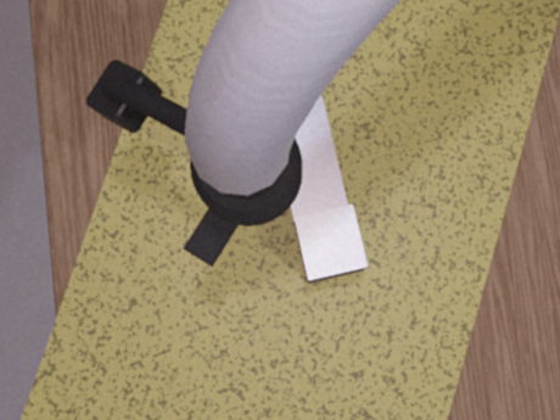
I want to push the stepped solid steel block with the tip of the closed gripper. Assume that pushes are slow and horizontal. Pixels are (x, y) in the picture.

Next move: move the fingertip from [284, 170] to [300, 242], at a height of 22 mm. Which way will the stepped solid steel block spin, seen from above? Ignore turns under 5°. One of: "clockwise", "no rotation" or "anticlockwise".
anticlockwise
